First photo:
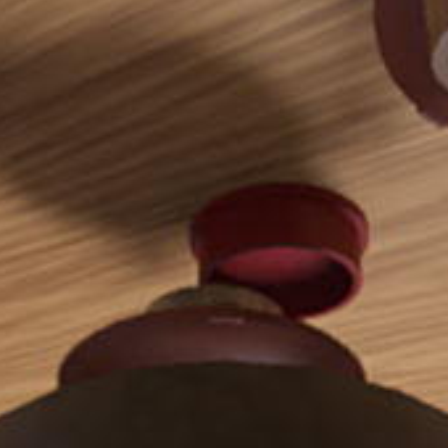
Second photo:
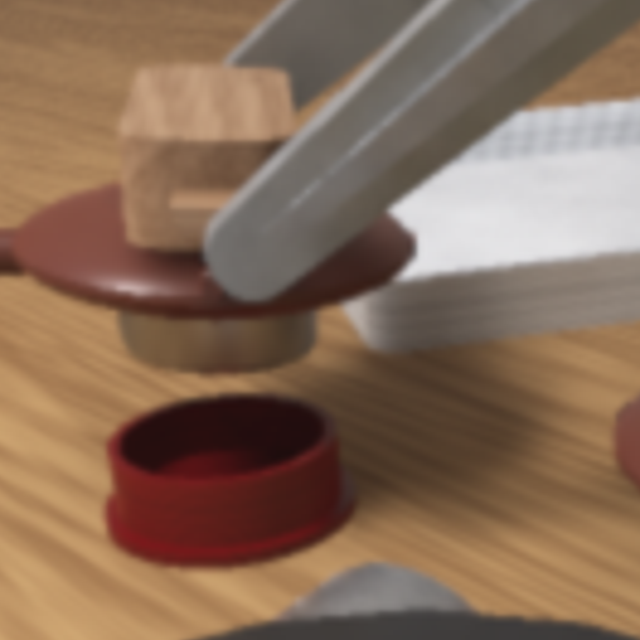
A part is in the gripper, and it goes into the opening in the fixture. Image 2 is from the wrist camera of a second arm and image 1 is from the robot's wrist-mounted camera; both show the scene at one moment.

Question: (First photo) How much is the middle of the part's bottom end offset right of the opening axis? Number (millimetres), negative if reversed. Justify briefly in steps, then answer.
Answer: Leading end at [213, 323], opening at [279, 287]
Gap along the axis ≈ 9.3 mm
Pushed straight in, it lands at [214, 282]
Its miss has a component of 65.6 px left
Scale that way ≈ 4.93 px/mm
Offset = 65.6 / 4.93 = 13.3 mm
=> -13.3
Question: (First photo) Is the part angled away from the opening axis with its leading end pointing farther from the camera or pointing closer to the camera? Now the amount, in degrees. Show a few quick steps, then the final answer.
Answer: If it were straight, the part would be seen about 64° from end-on
It's seen about 59° from end-on
Its rear end leans 64 - 59 = 5° closer to the camera, so its leading end points farther from the camera
=> 5° farther
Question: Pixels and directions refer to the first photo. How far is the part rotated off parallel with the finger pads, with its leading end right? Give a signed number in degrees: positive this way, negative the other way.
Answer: 0
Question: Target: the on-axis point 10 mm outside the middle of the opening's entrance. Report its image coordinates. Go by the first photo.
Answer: [280, 331]
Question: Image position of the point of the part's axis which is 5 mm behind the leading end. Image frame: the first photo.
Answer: [213, 345]
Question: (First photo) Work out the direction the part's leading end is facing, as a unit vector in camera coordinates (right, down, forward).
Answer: [0.00, -0.89, 0.46]
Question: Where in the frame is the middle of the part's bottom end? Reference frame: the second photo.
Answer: [220, 343]
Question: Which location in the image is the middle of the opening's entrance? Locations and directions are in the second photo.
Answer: [222, 435]
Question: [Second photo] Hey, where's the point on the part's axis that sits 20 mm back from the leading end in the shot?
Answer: [215, 209]
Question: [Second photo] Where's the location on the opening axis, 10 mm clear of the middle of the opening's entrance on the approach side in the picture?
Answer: [214, 370]
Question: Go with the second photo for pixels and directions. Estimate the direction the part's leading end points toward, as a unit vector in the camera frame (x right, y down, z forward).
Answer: [-0.04, 0.87, 0.49]
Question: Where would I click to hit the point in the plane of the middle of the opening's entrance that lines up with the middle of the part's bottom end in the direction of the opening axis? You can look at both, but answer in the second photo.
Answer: [227, 400]
